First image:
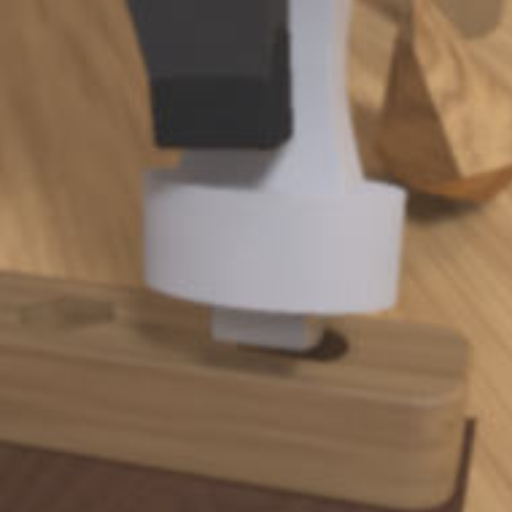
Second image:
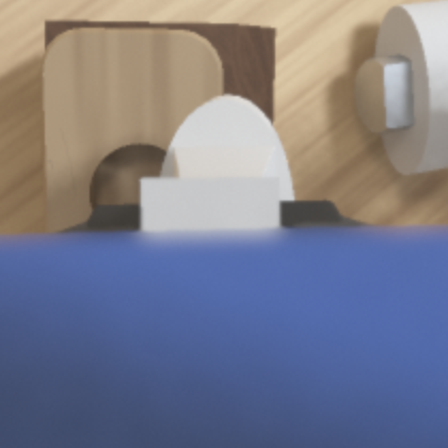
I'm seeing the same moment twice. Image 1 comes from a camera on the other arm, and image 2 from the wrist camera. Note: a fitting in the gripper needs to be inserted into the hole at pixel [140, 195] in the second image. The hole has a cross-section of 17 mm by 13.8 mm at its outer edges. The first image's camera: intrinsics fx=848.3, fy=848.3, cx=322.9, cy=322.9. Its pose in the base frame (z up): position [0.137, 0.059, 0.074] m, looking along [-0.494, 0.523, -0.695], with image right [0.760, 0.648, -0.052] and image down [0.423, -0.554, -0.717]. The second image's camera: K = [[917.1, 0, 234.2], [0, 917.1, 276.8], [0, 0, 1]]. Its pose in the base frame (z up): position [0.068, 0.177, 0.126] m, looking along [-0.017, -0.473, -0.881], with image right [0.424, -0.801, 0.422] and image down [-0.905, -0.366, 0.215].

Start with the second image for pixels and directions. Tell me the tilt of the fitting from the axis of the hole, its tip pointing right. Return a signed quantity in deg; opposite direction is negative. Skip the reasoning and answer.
3
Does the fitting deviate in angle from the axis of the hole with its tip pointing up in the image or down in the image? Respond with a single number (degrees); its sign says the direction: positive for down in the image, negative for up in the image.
0
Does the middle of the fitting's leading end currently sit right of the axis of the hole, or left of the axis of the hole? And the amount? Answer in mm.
Right, 14.8 mm
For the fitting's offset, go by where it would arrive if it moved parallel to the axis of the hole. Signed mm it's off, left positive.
-14.8 mm
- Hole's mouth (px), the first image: (293, 343)
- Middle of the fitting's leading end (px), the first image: (266, 335)
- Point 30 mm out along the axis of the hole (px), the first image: (300, 144)
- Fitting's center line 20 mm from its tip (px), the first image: (271, 185)
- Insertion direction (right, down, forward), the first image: [-0.04, 0.93, 0.36]
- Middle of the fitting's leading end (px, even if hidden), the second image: (231, 201)
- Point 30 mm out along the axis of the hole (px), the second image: (124, 227)
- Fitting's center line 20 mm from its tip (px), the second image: (225, 224)
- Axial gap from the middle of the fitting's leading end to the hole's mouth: 7.0 mm
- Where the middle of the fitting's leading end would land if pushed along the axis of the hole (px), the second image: (230, 195)
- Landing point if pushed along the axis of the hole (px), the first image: (265, 383)
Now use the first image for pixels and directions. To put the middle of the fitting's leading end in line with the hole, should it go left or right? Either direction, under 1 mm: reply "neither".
Right
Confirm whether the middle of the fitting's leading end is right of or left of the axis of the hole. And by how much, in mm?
Left, 3.8 mm
